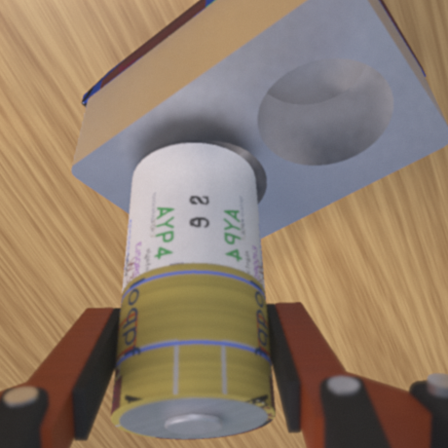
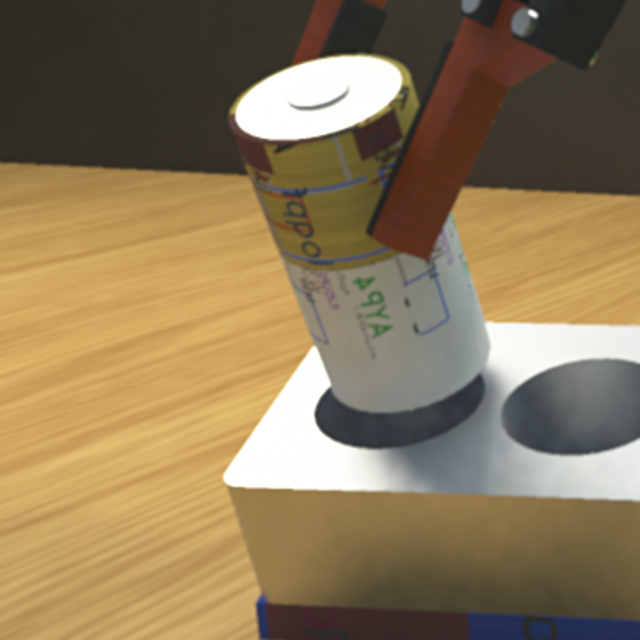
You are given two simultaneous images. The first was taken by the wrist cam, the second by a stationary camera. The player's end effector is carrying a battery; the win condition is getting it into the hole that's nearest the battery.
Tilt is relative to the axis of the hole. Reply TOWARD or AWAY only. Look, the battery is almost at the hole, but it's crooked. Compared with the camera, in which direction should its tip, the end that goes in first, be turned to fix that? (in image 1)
AWAY

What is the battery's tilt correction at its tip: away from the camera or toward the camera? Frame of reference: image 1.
The tip needs 6° away from the camera.

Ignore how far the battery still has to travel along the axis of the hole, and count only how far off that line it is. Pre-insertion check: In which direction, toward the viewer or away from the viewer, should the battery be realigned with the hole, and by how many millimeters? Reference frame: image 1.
Away from the viewer, 6 mm

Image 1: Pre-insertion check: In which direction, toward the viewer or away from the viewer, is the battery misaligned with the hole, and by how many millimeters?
Toward the viewer, 6 mm

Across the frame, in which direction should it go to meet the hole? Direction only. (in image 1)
right
